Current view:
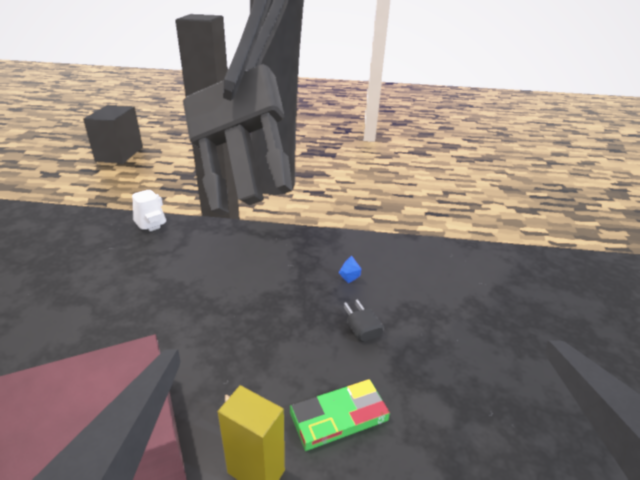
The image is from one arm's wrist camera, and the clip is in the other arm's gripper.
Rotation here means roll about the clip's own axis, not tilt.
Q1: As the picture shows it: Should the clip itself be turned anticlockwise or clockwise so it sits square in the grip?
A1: clockwise
